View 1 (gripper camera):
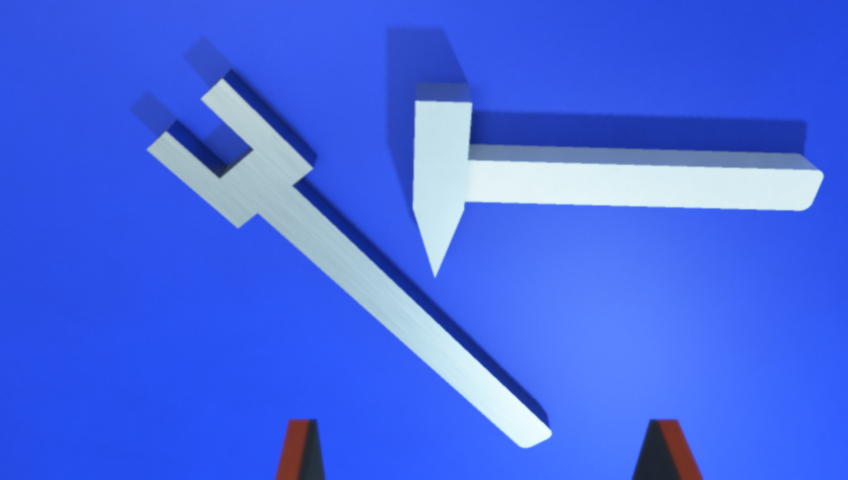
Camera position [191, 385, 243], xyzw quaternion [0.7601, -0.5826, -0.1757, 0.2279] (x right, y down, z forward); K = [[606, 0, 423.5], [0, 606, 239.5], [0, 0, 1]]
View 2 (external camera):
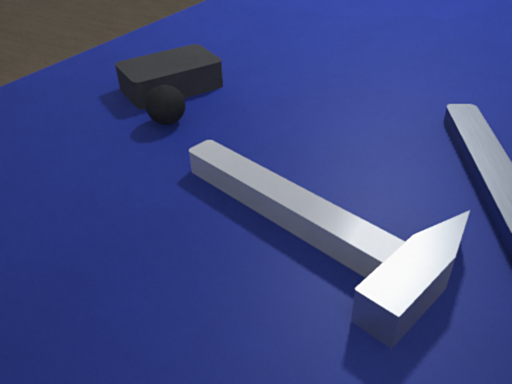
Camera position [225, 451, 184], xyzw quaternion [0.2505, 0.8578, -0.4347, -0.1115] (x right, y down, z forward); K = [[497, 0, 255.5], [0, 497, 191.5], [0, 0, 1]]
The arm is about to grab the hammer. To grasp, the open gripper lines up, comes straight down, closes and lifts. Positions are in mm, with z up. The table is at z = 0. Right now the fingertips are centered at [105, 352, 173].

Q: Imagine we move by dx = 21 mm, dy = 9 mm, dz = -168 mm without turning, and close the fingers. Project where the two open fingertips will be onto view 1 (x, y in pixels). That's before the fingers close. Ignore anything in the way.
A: [369, 51] and [515, 51]

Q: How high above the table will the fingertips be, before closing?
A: 5 mm

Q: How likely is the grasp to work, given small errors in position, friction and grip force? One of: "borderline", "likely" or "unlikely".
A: unlikely

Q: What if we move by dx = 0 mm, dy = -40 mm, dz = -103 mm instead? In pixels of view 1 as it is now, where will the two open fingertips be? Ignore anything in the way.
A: [485, 210] and [657, 210]

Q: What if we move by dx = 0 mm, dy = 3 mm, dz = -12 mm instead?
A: [316, 399] and [608, 399]
